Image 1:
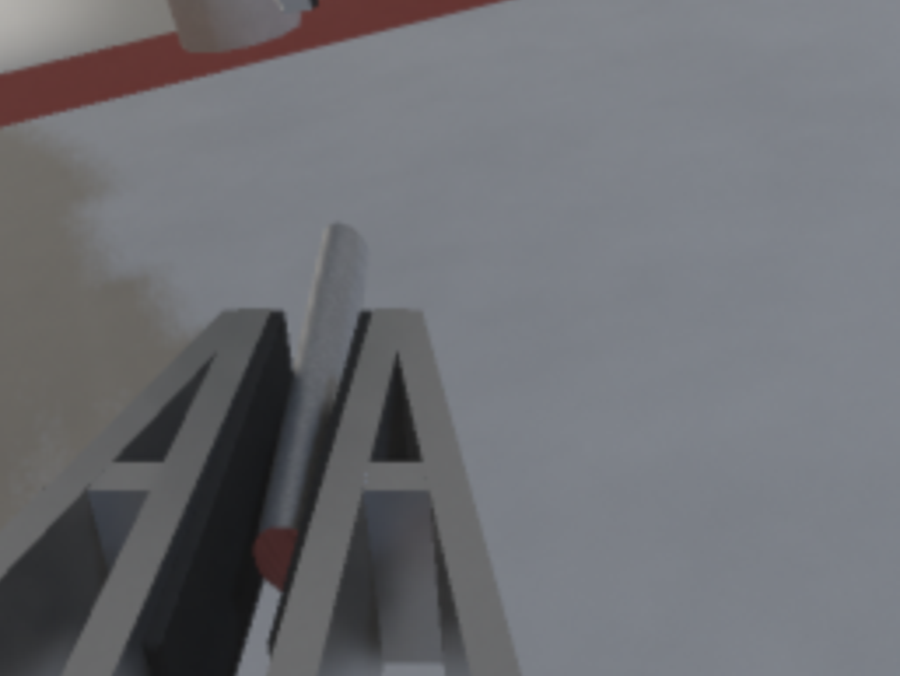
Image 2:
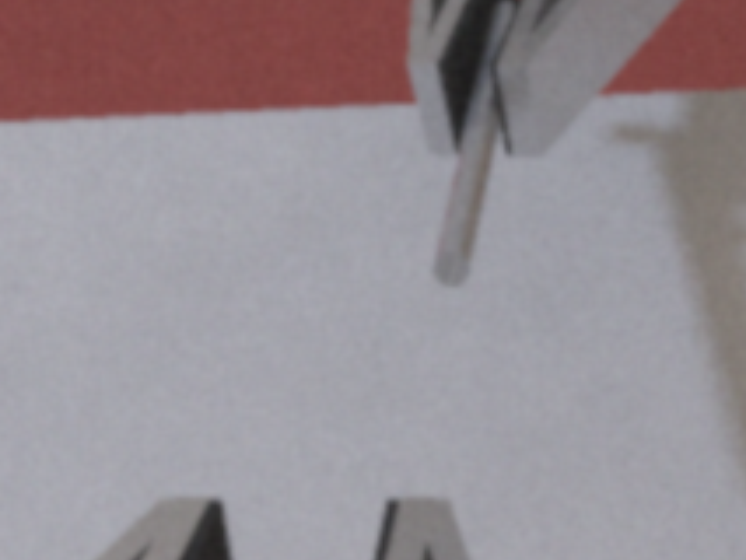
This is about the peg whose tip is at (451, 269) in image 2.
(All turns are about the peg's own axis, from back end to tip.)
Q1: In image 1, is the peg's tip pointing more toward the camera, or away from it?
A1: away

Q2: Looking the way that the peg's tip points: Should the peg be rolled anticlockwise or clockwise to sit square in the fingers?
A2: clockwise

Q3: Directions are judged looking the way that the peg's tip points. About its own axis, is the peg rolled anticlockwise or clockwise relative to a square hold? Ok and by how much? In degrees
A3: anticlockwise, 22 degrees
